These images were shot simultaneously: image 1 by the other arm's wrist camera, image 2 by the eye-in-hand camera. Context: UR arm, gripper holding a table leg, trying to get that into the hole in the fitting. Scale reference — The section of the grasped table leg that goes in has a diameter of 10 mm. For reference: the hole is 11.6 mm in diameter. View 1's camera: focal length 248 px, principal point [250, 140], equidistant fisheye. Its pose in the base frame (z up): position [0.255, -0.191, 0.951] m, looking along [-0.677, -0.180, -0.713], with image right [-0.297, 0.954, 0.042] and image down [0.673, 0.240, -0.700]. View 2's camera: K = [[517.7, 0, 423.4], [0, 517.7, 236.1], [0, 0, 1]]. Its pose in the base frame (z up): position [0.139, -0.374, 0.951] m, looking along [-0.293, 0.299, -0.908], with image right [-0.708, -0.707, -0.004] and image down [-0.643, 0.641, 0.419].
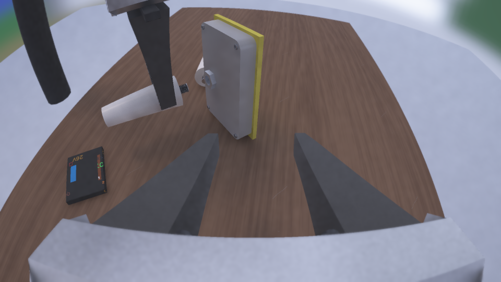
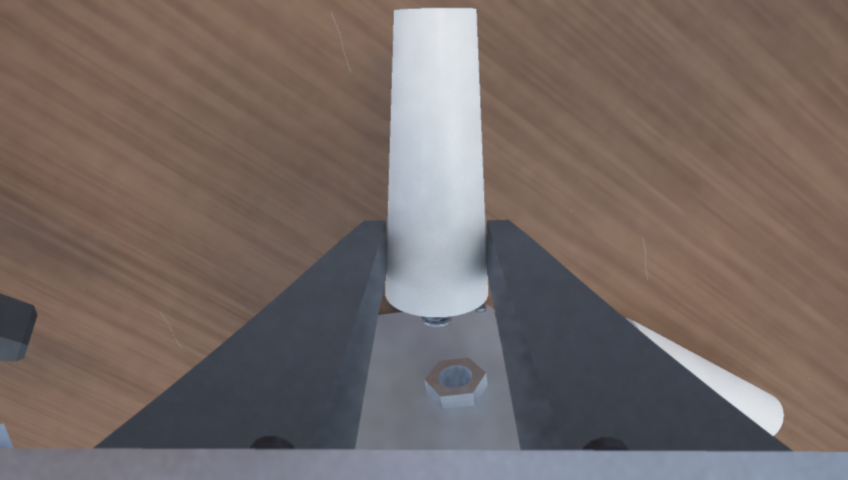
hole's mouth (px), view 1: [207, 80]
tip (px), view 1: [187, 87]
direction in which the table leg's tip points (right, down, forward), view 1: [0.88, -0.35, 0.32]
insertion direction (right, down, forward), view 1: [0.81, -0.39, 0.43]
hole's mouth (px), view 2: [455, 376]
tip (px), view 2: [436, 319]
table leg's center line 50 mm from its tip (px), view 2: [435, 166]
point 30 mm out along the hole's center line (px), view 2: [444, 302]
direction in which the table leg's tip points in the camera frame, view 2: [0.01, 0.93, 0.37]
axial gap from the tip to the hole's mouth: 25.3 mm
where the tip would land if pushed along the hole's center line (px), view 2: [446, 381]
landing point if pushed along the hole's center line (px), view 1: [208, 80]
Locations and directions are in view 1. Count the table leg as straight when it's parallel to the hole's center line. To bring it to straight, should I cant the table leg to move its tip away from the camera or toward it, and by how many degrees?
Tip away from the camera, 8°
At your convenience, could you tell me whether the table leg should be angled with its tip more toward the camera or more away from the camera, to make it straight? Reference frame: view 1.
Away
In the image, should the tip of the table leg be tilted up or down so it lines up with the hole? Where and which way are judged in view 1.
up
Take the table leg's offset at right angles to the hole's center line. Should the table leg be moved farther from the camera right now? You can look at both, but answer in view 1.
Yes
